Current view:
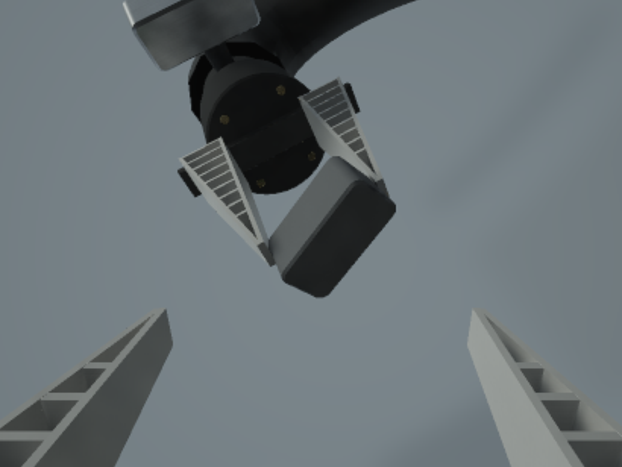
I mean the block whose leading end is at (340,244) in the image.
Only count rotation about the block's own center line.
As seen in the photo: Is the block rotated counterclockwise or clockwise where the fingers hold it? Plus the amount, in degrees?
counterclockwise, 28 degrees
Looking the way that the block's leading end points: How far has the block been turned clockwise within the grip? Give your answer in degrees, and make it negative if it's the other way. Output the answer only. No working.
28
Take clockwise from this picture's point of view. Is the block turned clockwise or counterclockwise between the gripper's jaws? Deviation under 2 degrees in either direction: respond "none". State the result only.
counterclockwise
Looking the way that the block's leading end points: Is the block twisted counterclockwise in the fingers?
no
